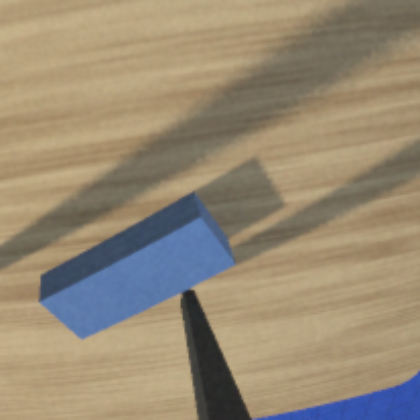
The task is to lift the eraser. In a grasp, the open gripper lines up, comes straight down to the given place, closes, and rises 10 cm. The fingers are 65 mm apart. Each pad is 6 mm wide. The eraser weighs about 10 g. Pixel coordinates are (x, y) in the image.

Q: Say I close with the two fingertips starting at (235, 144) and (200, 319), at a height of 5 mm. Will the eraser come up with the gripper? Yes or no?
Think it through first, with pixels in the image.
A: Way in: clear.
The fingers overlap it by 6 mm from their tips.
They meet a corner or a slope.
That's too steep for friction to hold.
Answer: No
